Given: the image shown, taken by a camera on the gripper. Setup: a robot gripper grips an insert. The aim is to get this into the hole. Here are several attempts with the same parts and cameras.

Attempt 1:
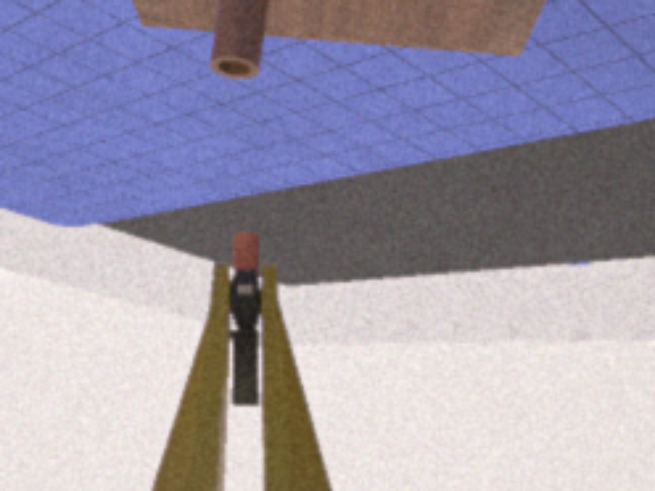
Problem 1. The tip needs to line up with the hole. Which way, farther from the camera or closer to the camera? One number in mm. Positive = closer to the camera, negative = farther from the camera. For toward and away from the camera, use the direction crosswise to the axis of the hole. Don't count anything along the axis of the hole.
+26.7

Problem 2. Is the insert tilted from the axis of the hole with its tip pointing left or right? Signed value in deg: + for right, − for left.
-7

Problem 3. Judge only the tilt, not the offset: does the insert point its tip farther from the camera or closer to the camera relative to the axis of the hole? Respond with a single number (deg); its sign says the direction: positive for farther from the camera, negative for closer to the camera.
+1
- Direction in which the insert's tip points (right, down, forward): [0.00, -0.97, 0.26]

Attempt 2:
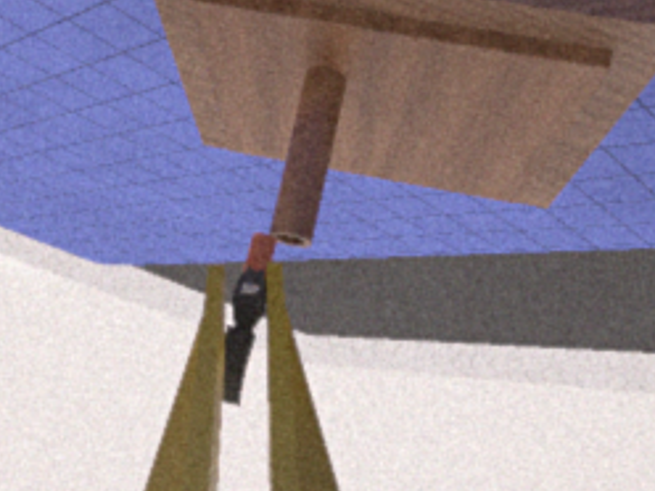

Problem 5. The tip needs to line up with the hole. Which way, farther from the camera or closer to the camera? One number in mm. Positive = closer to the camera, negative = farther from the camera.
-0.6

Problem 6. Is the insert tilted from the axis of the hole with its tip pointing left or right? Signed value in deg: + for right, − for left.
+1

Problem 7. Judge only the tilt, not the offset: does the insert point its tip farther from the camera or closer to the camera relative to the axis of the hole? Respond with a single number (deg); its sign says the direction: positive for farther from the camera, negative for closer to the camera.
0
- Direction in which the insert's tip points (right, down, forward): [0.23, -0.94, 0.27]

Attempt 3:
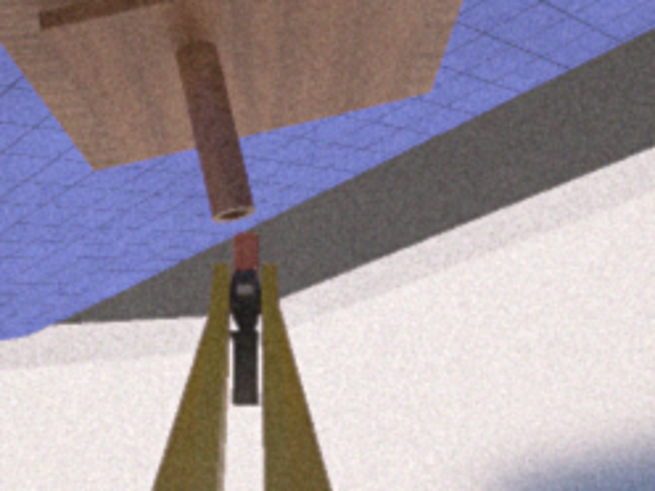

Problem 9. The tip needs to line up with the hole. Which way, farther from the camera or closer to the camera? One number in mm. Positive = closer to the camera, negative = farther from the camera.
+1.2

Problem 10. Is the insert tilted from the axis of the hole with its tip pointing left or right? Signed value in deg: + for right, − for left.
+13
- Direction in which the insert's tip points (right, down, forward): [0.00, -0.97, 0.26]

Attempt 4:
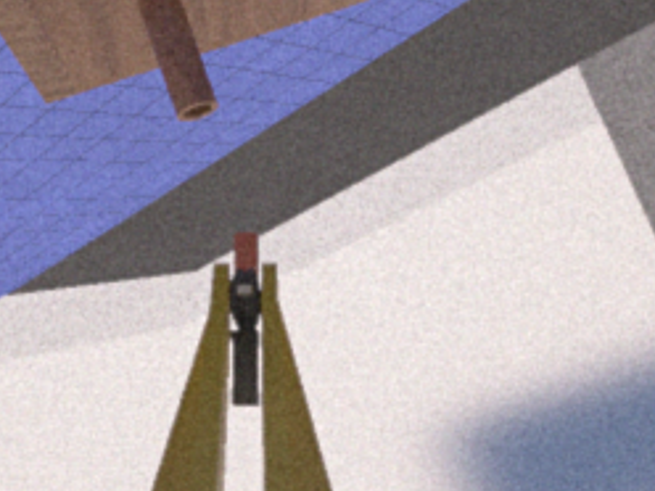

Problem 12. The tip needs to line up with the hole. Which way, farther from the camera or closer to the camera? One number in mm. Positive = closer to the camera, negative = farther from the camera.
+1.5

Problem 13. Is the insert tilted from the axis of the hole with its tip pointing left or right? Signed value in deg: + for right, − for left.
+19

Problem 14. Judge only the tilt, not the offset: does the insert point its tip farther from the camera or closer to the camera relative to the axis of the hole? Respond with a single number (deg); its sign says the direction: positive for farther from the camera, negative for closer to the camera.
+4
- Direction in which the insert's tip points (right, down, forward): [0.00, -0.97, 0.26]

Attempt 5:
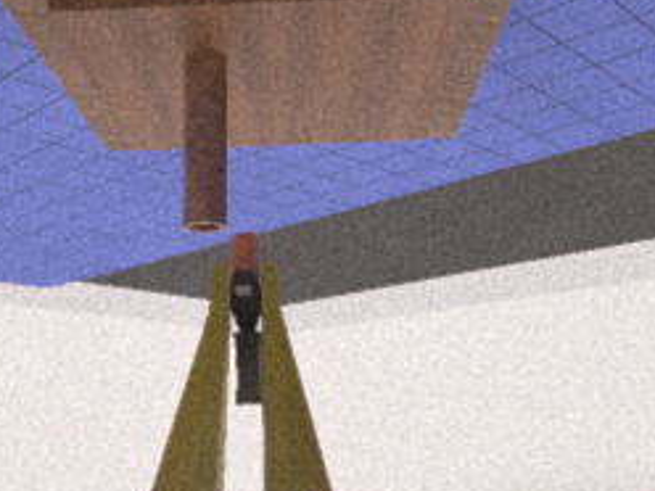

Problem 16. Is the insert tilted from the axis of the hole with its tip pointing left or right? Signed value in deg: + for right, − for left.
-2

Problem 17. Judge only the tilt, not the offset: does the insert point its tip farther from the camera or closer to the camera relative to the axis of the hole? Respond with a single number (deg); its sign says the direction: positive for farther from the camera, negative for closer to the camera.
-1
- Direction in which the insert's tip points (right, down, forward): [-0.04, -0.97, 0.22]

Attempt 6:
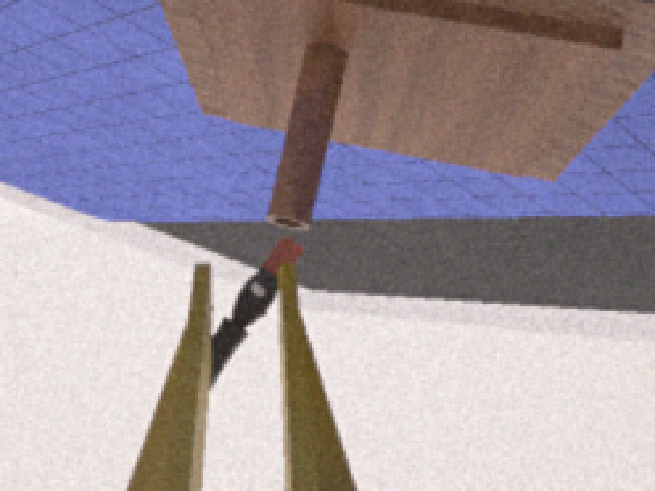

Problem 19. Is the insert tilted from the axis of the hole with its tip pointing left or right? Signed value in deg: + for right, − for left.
+21

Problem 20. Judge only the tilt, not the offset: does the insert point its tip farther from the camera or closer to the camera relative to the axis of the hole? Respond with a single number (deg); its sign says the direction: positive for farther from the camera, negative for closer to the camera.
-5
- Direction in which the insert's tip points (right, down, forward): [0.56, -0.82, 0.09]

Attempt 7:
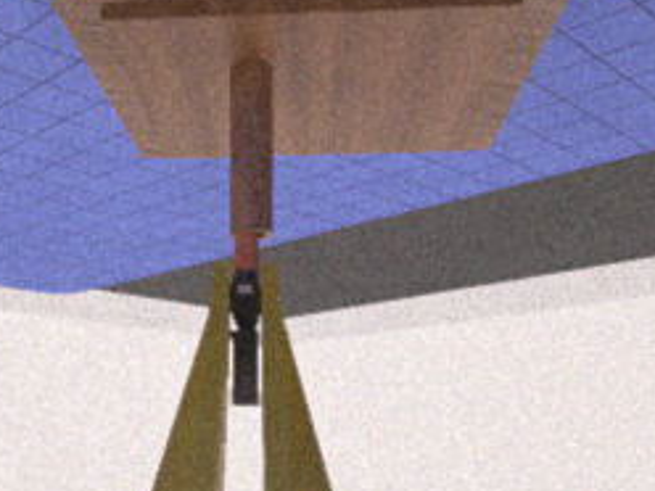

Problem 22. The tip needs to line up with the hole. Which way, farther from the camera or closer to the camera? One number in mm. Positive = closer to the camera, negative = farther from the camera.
-0.8

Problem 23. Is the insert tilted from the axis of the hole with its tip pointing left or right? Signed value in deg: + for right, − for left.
0

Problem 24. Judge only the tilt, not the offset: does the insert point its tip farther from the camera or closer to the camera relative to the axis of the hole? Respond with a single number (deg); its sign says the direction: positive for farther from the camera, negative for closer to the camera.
0
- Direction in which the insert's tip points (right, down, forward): [0.00, -0.97, 0.26]

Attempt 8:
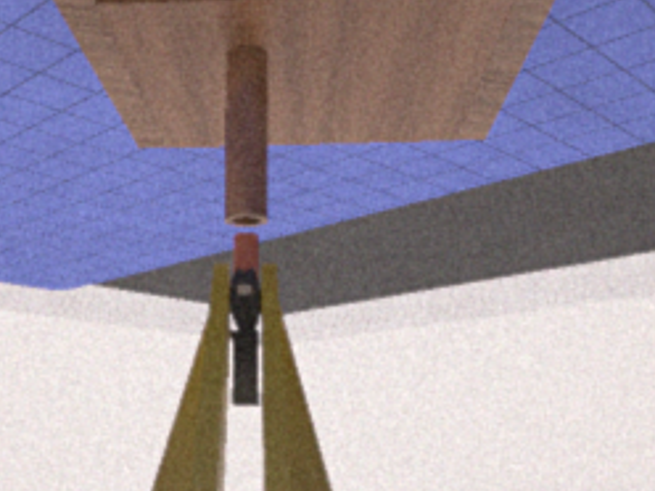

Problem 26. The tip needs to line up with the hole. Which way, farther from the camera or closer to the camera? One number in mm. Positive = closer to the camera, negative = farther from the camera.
0.0

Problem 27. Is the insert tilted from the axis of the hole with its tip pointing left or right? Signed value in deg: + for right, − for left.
0

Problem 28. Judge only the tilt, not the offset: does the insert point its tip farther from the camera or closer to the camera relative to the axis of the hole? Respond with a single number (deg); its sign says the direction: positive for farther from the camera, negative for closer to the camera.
0
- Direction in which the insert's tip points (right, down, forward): [0.00, -0.97, 0.26]
